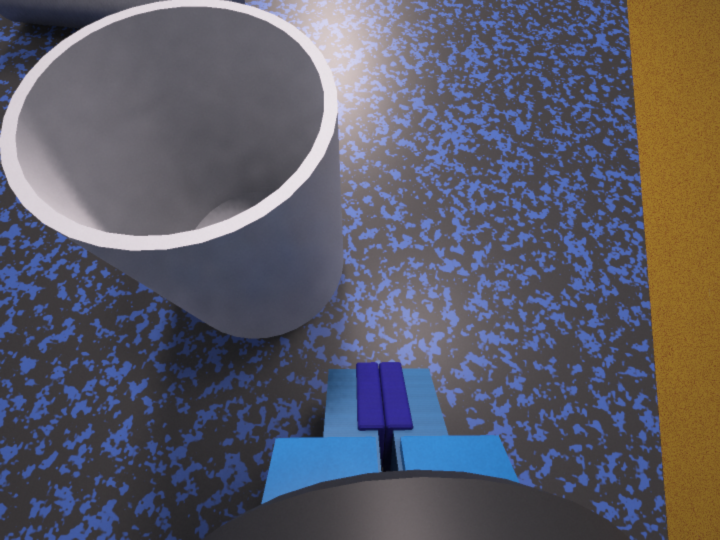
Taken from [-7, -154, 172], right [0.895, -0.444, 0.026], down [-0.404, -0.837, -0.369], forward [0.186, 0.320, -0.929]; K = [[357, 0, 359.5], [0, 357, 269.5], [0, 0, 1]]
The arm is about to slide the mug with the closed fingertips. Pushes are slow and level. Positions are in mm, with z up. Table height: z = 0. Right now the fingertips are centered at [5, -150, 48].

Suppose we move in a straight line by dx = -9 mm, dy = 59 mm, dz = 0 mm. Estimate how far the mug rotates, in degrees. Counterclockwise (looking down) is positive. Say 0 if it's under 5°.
0
